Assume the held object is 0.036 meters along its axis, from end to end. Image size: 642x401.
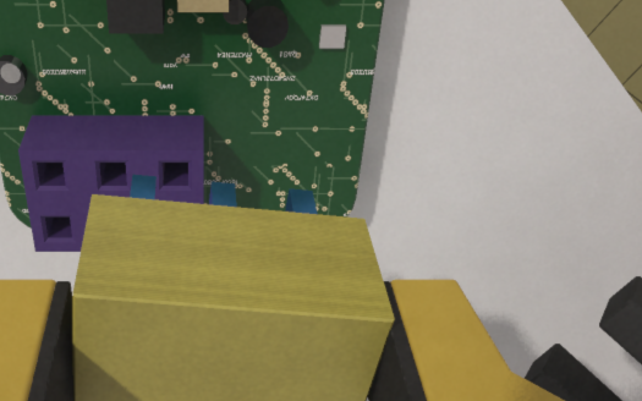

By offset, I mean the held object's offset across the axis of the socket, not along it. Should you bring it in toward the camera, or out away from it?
Out away from it

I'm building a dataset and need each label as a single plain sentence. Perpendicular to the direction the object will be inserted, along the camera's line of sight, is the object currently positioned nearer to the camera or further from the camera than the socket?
It is positioned nearer to the camera.

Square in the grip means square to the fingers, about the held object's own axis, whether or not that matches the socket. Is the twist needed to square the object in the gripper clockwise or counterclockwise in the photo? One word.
counterclockwise

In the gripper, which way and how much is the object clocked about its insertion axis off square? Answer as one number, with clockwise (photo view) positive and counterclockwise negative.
6°

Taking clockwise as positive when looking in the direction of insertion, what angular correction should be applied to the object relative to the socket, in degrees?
-6°

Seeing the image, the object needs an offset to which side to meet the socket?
The left

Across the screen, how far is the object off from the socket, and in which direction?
18.2 mm to the right
